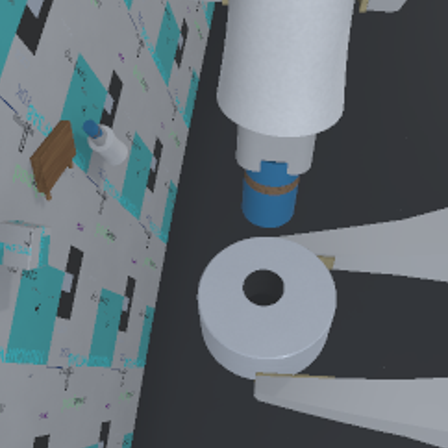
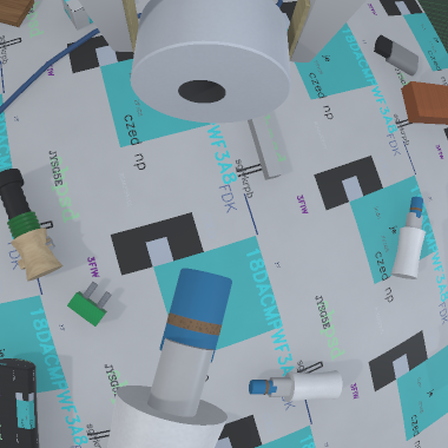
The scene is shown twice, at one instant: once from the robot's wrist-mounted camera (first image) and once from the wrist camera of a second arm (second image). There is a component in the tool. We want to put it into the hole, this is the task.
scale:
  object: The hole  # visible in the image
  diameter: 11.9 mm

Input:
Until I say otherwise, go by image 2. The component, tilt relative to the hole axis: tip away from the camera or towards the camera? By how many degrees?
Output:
3° away

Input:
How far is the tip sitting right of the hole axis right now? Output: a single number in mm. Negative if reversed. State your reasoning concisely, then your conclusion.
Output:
Tip at (206, 274), hole at (202, 92)
Gap along the axis ≈ 43.2 mm
Pushed straight in, it lands at (216, 93)
Its miss has a component of 14.3 px right
Scale that way ≈ 4.05 px/mm
Offset = 14.3 / 4.05 = 3.5 mm
Answer: 3.5

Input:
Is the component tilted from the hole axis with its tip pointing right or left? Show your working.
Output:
Tip at (206, 274)
30 mm back along its center line: (171, 405)
If it were straight, that would be at (196, 407)
The difference has a component of 24.3 px left
At about 4.73 px/mm, that's 24.3 / 4.73 = 5.1 mm
Its rear end leans asin(5.1 / 30) = 10° that way, so its tip points right
Answer: right
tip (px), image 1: (267, 209)
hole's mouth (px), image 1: (263, 287)
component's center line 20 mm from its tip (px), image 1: (276, 138)
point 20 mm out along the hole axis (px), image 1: (265, 251)
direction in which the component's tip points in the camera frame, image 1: [-0.05, 0.76, 0.64]
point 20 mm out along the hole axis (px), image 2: (197, 169)
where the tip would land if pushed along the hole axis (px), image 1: (262, 298)
